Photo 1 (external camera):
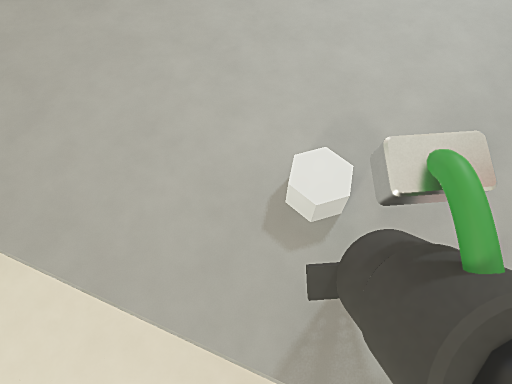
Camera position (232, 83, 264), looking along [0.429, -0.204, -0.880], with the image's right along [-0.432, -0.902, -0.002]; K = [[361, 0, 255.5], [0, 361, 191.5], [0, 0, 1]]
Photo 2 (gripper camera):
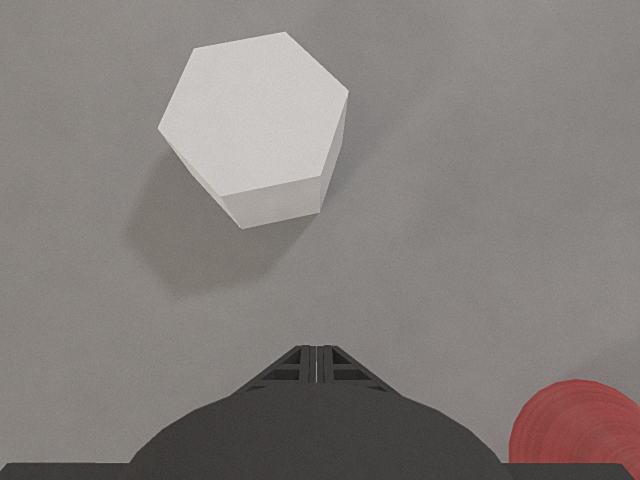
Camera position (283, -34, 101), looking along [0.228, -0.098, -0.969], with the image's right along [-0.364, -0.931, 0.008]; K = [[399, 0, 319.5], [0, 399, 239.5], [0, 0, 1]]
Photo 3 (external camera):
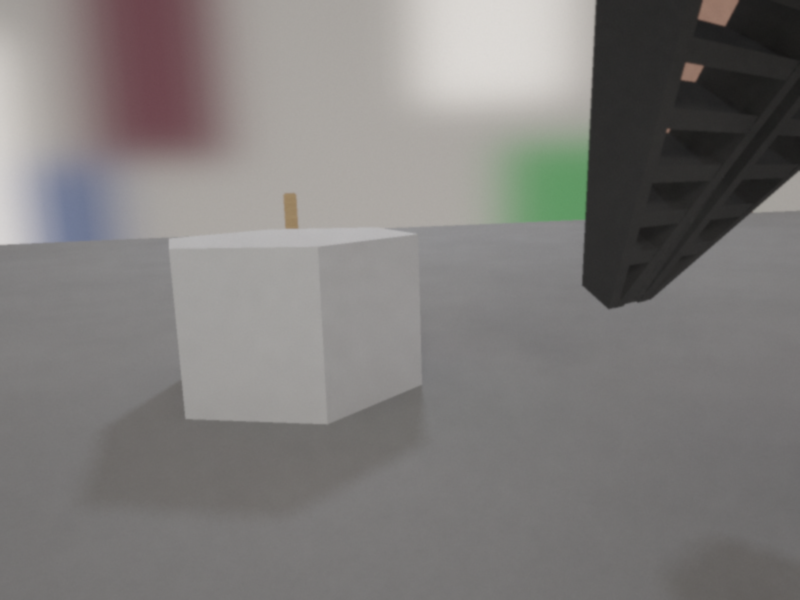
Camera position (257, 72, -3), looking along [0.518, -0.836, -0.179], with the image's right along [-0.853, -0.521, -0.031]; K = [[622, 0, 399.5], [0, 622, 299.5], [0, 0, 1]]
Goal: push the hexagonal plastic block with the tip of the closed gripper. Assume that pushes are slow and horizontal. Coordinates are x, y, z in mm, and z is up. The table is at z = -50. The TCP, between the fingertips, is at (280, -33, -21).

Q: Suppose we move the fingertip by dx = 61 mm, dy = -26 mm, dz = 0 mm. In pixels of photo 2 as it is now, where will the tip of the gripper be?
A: (322, 149)

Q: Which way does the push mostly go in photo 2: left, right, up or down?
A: up

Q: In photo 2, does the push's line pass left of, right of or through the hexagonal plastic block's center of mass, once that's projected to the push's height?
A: Right of it

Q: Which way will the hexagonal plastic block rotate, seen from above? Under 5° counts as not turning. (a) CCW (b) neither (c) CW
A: a
